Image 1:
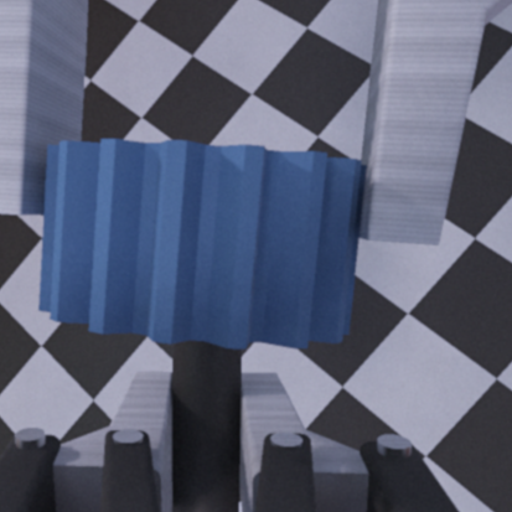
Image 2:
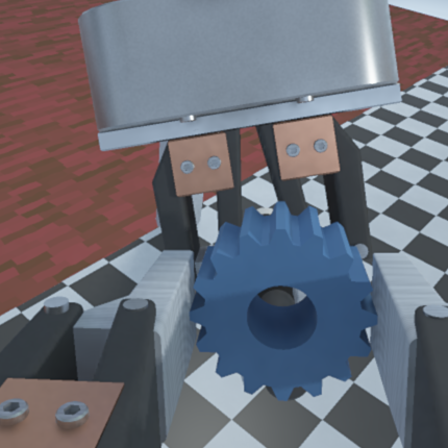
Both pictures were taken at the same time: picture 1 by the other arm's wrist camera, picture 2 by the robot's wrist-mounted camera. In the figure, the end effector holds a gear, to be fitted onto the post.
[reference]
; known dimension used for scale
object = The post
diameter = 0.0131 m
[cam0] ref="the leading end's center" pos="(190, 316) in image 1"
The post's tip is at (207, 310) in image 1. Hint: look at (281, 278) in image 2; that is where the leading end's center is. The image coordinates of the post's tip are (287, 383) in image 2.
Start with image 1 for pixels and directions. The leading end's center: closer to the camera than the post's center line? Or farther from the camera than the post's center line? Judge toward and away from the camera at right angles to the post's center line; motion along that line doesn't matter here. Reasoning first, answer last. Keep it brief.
Image 1: leading end at (190, 316), post at (207, 310)
Image 2: leading end at (281, 278), post at (287, 383)
Let g be the gap along the axis, d the offset away from image 1's camera, and s the offset to the right in image 1
s ≈ -2.7 mm
In image 1 it looks -0.9 mm out along the axis: 0.99 g + 0.13 d = -0.9
In image 2 it looks -26.0 mm out along the axis: 0.55 g + 0.83 d + 0.01 s = -26.0
Solving: g = 3.5 mm, d = -33.6 mm
Answer: Closer

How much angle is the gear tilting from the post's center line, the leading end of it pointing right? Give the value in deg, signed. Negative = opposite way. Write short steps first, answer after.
Leading end at (190, 316)
20 mm back along its center line: (201, 173)
If it were straight, that would be at (191, 173)
The difference has a component of 10.2 px right
At about 7.32 px/mm, that's 10.2 / 7.32 = 1.4 mm
Its back end leans asin(1.4 / 20) = 4° that way, so its leading end points left
Answer: -4

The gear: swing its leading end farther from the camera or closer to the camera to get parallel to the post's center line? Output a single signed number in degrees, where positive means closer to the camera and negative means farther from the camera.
1
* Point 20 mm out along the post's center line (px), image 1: (208, 203)
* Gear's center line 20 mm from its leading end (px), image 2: (281, 313)
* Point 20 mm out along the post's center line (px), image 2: (294, 430)
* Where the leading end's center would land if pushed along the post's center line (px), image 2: (280, 273)
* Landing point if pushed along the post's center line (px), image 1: (190, 340)
